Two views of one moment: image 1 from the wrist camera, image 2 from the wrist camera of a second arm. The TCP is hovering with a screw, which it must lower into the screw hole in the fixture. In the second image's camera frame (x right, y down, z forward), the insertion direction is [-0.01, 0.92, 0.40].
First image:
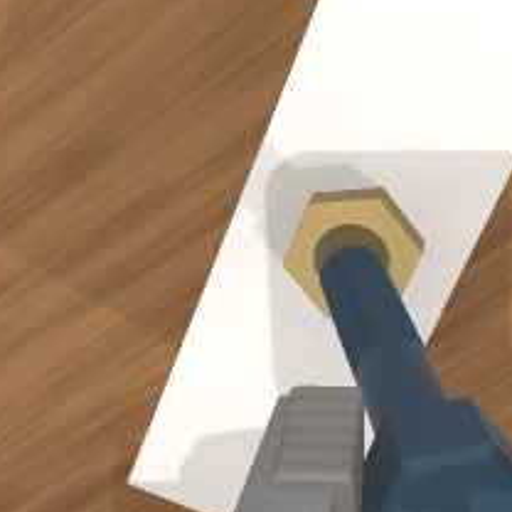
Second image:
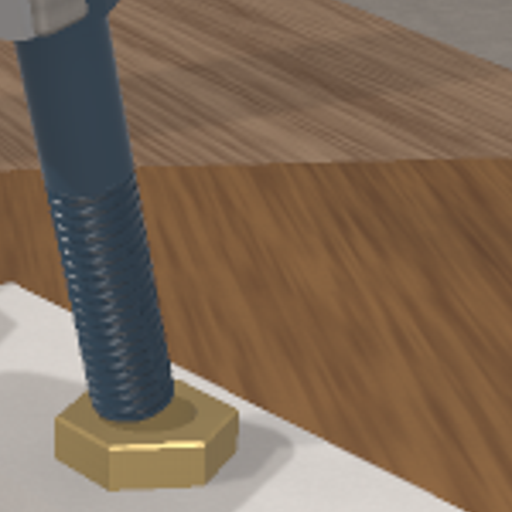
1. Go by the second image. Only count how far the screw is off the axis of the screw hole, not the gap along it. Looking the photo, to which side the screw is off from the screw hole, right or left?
Left
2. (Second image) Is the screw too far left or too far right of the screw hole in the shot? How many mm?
Left, 1.6 mm
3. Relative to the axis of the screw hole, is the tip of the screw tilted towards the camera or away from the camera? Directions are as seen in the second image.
away
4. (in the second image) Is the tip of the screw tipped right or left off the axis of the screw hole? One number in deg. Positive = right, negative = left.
+9
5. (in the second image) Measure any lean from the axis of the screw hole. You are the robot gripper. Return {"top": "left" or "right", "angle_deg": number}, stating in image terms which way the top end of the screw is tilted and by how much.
{"top": "left", "angle_deg": 9}
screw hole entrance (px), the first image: (351, 260)
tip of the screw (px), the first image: (352, 274)
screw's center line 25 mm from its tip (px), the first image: (384, 351)
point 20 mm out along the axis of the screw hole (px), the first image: (330, 317)
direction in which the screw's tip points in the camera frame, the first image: [-0.24, -0.37, 0.90]
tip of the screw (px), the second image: (133, 397)
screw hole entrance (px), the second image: (146, 411)
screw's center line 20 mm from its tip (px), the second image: (105, 255)
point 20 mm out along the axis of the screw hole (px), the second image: (148, 247)
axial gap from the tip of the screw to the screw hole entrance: 1.5 mm
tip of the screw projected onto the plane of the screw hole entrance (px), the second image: (133, 409)
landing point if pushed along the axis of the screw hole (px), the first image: (353, 270)
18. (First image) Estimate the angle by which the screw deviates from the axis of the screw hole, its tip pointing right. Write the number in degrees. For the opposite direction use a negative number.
-17
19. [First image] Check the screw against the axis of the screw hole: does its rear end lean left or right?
right
